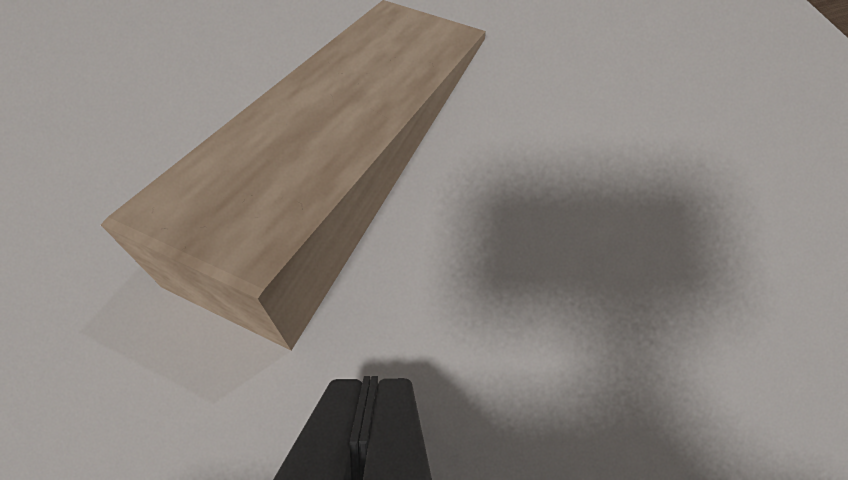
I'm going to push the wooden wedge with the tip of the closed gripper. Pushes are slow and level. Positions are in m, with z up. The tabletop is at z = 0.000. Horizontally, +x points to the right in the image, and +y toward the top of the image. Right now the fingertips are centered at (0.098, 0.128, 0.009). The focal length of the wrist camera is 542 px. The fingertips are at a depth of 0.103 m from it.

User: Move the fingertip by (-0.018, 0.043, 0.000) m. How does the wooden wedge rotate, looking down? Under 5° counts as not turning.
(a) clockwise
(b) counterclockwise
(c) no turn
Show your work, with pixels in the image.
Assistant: The push goes from (372, 410) to (302, 220).
In the image, it goes mostly up.
The center of mass is at (311, 162).
The push's line passes left of the center of mass.
Pushing up, left of the center of mass, turns it clockwise.
Answer: a
